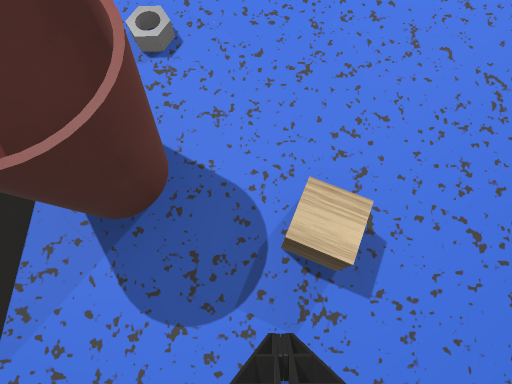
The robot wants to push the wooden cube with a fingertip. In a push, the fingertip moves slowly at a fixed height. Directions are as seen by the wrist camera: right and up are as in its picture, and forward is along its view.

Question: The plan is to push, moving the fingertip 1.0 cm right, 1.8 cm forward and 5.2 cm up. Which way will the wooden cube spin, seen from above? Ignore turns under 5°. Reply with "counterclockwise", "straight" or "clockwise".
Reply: clockwise
